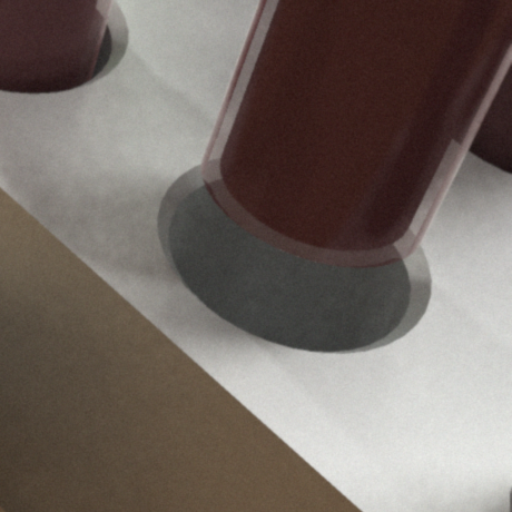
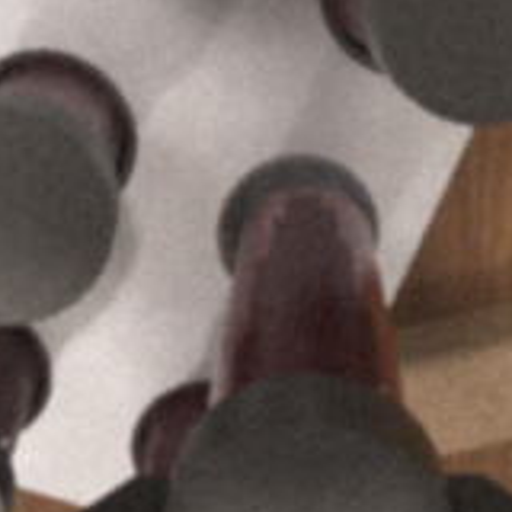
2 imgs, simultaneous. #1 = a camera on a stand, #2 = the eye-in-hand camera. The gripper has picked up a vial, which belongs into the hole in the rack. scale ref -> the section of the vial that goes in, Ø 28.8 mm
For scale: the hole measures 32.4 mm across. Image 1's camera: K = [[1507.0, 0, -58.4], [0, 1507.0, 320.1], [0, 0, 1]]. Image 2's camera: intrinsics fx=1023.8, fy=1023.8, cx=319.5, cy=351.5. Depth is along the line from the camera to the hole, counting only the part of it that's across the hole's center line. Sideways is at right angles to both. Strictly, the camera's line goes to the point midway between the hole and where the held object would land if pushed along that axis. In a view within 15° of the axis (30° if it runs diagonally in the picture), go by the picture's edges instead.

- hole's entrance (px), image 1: (294, 248)
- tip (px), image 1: (310, 199)
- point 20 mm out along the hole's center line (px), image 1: (347, 129)
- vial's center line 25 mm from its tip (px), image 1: (384, 26)
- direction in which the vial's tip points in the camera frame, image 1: [-0.18, 0.74, 0.64]
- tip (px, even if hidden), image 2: (306, 249)
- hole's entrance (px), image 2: (298, 235)
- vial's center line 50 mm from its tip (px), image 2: (307, 341)
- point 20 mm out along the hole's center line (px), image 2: (309, 262)
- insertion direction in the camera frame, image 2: [-0.12, -0.38, 0.92]
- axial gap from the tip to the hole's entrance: 8.8 mm
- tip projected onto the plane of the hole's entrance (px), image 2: (302, 238)
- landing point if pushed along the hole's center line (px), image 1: (288, 249)
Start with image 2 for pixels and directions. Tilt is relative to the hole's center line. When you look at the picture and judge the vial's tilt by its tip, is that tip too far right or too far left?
The tip is too far right.
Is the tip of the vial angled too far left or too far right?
Too far right
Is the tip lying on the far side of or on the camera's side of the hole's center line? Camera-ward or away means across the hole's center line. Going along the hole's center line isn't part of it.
far side
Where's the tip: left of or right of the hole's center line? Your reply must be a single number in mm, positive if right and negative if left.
+0.5
